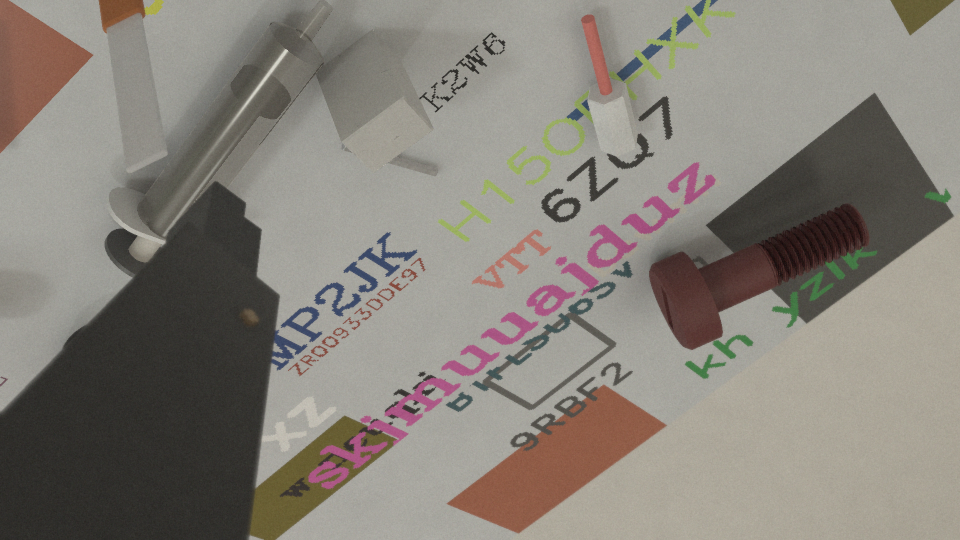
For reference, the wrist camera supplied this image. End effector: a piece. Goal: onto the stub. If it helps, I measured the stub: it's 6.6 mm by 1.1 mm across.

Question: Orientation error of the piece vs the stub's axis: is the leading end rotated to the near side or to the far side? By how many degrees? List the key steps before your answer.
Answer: Leading end at [207, 216]
10 mm back along its center line: [200, 251]
If it were straight, that would be at [217, 262]
The difference has a component of 12.2 px to the near side
At about 5.3 px/mm, that's 12.2 / 5.3 = 2.3 mm
Its tail end leans asin(2.3 / 10) = 13° that way, so its leading end points to the far side
Answer: 13° to the far side
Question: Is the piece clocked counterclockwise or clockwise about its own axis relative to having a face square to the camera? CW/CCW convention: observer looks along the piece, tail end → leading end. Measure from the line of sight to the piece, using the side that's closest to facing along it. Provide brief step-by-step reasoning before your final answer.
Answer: Across its leading end, its midline runs from [191, 205] to [223, 228]
Square to the camera, that would run from [187, 212] to [227, 221]
So it's rolled about 28° clockwise
Answer: clockwise
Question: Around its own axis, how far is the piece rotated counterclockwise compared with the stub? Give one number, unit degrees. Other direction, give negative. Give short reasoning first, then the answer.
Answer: Across its leading end, its midline runs from [191, 205] to [223, 228]
Matched to the stub, that would run from [197, 201] to [217, 232]
So it's rolled about 23° counterclockwise
Answer: 23
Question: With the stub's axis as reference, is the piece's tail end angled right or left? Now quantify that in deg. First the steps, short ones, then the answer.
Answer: Leading end at [207, 216]
10 mm back along its center line: [200, 251]
If it were straight, that would be at [217, 262]
The difference has a component of 14.5 px left
At about 7.43 px/mm, that's 14.5 / 7.43 = 2.0 mm
Its tail end leans asin(2.0 / 10) = 12° that way, so its leading end points right
Answer: 12° left
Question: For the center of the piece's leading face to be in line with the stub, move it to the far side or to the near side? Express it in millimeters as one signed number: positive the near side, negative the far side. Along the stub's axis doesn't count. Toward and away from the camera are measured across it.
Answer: 4.9
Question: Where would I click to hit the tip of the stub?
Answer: [146, 161]
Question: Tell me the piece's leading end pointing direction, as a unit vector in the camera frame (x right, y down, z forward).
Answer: [-0.12, -0.51, 0.85]
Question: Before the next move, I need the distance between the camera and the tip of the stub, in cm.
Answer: 16.2 cm
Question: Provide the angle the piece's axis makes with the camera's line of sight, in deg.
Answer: 29
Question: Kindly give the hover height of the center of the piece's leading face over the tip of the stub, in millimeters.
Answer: 8.7
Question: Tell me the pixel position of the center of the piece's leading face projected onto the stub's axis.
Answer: [152, 199]
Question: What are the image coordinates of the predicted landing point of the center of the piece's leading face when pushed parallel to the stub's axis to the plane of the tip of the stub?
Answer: [199, 180]
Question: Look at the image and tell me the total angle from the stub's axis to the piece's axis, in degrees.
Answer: 18
